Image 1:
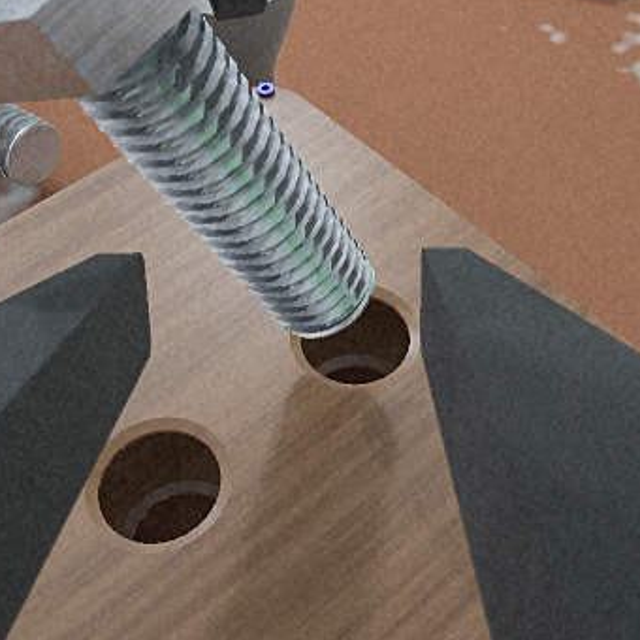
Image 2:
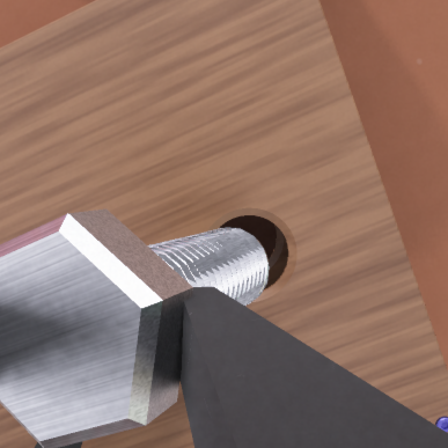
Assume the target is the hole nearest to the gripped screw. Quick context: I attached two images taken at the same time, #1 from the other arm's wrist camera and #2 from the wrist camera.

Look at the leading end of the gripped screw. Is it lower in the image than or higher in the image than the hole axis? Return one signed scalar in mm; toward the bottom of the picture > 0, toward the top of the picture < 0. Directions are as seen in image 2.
-0.2
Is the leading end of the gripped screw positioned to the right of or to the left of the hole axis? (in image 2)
left
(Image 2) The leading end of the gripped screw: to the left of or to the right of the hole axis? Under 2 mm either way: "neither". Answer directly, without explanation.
left
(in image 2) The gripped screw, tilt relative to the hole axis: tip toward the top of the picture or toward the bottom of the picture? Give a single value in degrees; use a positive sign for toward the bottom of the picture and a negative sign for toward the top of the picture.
3
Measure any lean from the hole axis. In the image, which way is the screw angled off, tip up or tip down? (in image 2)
Tip down
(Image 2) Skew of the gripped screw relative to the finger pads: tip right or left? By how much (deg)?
right, 27°
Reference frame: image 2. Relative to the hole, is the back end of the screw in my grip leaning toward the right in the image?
No
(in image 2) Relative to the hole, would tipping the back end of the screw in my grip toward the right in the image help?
Yes
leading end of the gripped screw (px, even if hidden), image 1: (325, 292)
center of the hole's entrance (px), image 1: (355, 334)
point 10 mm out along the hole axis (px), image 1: (354, 303)
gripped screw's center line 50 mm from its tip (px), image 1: (174, 101)
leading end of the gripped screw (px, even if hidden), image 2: (230, 267)
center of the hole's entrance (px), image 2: (248, 256)
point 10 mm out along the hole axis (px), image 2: (251, 264)
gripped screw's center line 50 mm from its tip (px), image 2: (141, 303)
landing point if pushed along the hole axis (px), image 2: (227, 255)
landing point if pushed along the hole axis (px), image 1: (327, 341)
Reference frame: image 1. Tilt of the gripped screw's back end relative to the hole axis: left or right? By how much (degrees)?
left, 22°
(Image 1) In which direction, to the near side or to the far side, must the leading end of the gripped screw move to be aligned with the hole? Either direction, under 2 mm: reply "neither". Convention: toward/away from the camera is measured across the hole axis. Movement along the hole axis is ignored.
neither
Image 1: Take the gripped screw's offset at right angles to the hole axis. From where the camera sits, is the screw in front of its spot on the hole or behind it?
in front
